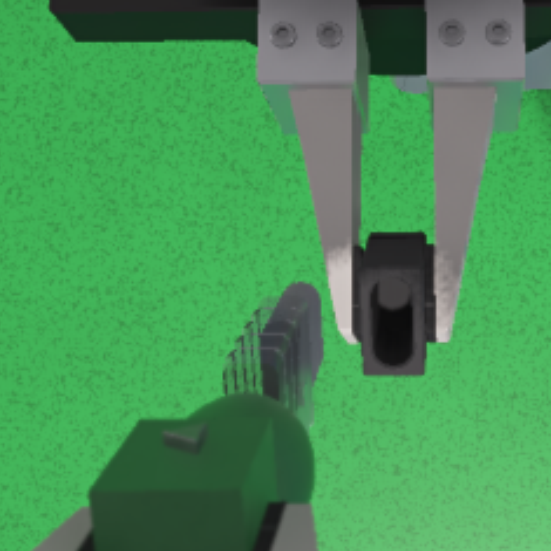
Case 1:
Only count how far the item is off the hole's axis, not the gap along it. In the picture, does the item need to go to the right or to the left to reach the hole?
It needs to go to the right.
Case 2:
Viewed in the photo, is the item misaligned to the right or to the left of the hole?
Left
